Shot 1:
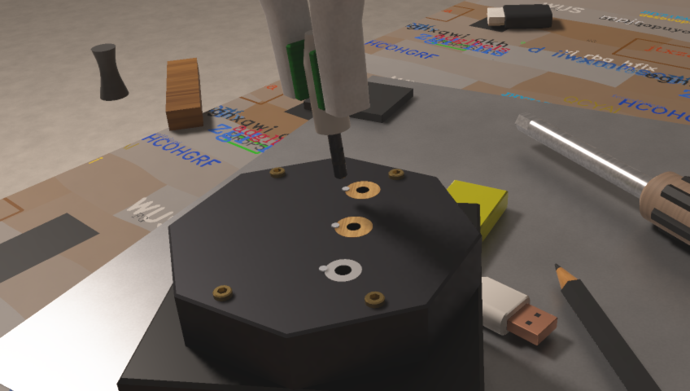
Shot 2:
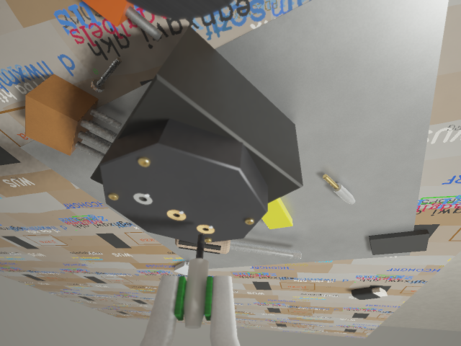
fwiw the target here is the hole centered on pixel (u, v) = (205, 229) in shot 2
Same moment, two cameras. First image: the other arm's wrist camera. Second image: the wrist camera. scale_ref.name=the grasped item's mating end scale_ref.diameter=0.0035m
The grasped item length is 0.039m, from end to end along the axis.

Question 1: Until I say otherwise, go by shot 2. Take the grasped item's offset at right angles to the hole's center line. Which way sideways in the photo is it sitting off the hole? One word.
left

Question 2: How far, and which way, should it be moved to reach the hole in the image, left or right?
1.5 mm right

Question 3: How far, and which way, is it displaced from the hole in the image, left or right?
1.5 mm left

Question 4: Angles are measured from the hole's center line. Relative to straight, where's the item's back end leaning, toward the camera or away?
It's leaning toward the camera.

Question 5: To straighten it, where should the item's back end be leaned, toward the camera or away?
It should be leaned away from the camera.

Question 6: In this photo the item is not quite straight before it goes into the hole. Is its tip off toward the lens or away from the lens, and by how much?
Away from the lens, 3°

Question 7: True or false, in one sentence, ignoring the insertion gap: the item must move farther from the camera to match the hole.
True, it must move farther from the camera.

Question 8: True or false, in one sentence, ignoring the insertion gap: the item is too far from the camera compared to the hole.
False, it is not too far from the camera.

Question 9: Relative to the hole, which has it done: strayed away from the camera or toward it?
toward

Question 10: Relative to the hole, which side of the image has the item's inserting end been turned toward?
Left
